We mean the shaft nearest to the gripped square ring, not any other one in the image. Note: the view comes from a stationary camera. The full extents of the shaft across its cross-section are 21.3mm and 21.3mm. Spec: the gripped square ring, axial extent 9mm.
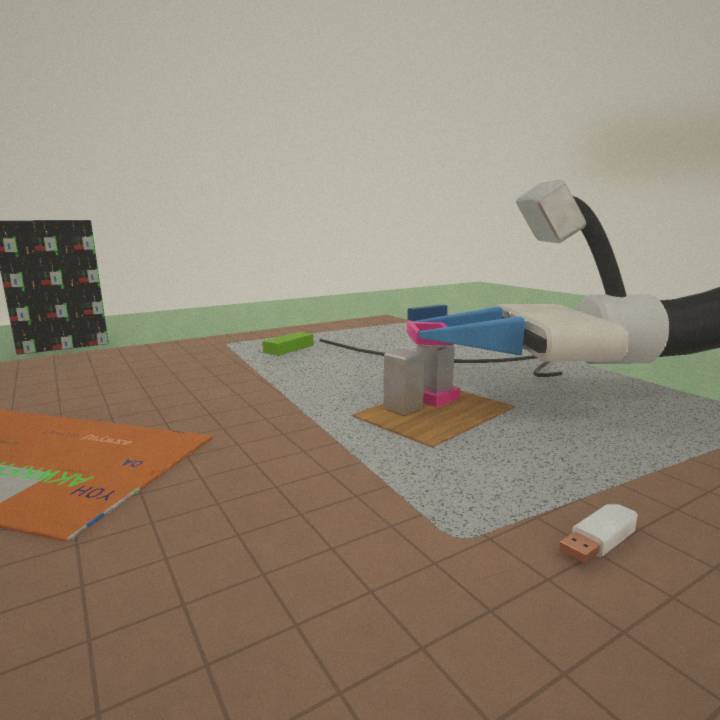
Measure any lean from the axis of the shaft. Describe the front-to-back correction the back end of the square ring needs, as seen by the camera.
Leaning away from the camera
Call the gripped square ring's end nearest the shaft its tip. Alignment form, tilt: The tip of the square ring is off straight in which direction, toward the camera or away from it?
The tip is off straight by 4° away from the camera.
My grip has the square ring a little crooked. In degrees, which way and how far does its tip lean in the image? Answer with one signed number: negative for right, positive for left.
6°
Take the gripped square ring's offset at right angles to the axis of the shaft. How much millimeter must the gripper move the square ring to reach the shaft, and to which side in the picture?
5 mm to the right
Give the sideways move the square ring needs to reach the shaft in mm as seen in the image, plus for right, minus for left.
+5 mm
